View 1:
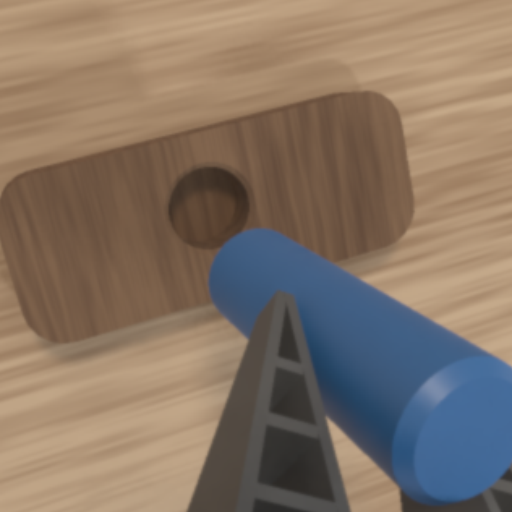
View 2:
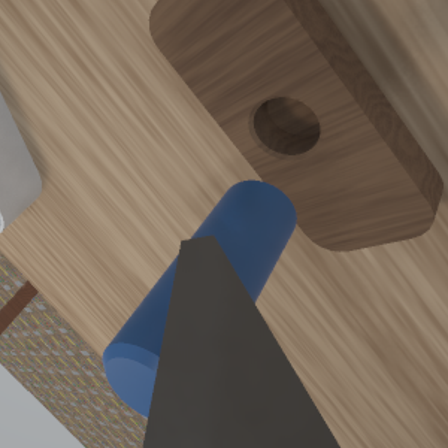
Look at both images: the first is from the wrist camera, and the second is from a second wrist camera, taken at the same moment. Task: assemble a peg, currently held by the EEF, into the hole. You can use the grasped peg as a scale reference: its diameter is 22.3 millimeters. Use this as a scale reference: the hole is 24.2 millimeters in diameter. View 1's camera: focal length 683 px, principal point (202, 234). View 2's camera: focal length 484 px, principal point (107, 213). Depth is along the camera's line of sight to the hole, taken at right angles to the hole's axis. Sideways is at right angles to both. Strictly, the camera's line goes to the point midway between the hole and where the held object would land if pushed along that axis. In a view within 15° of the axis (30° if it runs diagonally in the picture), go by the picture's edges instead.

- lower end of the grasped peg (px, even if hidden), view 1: (251, 273)
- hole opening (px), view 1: (210, 209)
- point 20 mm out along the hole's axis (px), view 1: (230, 219)
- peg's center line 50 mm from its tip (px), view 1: (380, 371)
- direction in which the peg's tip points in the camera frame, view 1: [-0.35, -0.26, 0.90]
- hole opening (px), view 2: (284, 129)
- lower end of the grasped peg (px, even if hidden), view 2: (260, 209)
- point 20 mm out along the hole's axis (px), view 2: (262, 160)
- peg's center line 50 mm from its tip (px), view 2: (187, 322)
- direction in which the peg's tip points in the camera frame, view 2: [0.55, -0.53, 0.65]
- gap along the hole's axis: 44.6 mm
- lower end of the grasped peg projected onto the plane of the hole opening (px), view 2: (309, 130)
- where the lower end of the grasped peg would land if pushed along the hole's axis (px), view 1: (202, 239)

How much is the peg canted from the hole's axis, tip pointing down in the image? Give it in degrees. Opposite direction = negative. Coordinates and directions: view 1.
-1

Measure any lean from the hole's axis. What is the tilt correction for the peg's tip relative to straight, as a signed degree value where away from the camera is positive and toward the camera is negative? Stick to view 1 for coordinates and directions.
+8°

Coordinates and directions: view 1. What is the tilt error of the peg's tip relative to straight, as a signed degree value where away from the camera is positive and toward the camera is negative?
-8°
